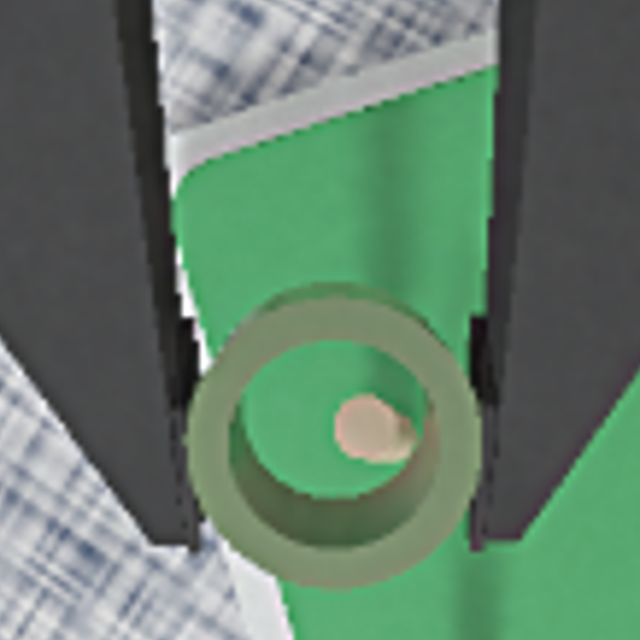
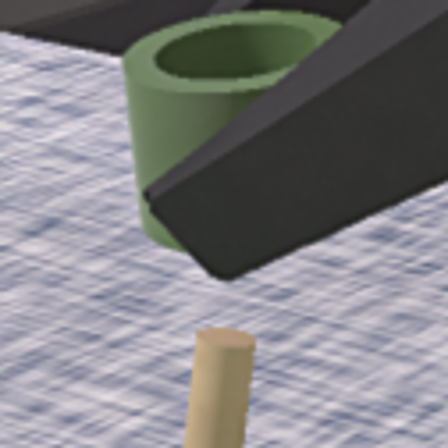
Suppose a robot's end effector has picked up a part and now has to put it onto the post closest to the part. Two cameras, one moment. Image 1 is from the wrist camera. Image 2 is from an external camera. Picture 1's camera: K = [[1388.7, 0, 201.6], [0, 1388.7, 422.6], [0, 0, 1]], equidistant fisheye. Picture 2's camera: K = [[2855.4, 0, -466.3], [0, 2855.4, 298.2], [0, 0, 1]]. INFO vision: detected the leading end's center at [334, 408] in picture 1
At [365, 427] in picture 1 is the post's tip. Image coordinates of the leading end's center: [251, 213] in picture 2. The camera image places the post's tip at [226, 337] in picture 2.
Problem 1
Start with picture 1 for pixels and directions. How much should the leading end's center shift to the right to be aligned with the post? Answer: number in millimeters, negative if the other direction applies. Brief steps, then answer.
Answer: Leading end at [334, 408], post at [365, 427]
Gap along the axis ≈ 13.0 mm
Pushed straight on, it lands at [348, 414]
Its miss has a component of 16.4 px to the left
Scale that way ≈ 10.23 px/mm
Offset = 16.4 / 10.23 = 1.6 mm
Answer: 1.6

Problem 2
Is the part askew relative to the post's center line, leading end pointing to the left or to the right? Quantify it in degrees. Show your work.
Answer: Leading end at [334, 408]
10 mm back along its center line: [334, 428]
If it were straight, that would be at [320, 402]
The difference has a component of 13.2 px to the right
At about 12.28 px/mm, that's 13.2 / 12.28 = 1.1 mm
Its rear end leans asin(1.1 / 10) = 6° that way, so its leading end points to the left
Answer: left, 6°

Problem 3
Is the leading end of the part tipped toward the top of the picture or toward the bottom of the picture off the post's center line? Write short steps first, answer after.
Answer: Leading end at [334, 408]
10 mm back along its center line: [334, 428]
If it were straight, that would be at [320, 402]
The difference has a component of 25.4 px toward the bottom of the picture
At about 12.36 px/mm, that's 25.4 / 12.36 = 2.1 mm
Its rear end leans asin(2.1 / 10) = 12° that way, so its leading end points toward the top of the picture
Answer: up

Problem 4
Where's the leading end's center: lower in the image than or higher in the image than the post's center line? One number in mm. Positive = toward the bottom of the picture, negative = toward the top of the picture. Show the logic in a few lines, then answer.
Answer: Leading end at [334, 408], post at [365, 427]
Gap along the axis ≈ 13.0 mm
Pushed straight on, it lands at [348, 414]
Its miss has a component of 12.9 px toward the top of the picture
Scale that way ≈ 10.29 px/mm
Offset = 12.9 / 10.29 = 1.3 mm
Answer: -1.3
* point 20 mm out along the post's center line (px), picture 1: [344, 419]
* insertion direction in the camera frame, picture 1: [0.20, 0.04, 0.98]
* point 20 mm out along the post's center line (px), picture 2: [247, 151]
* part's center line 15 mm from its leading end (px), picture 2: [237, 77]
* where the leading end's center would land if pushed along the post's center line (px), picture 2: [237, 333]
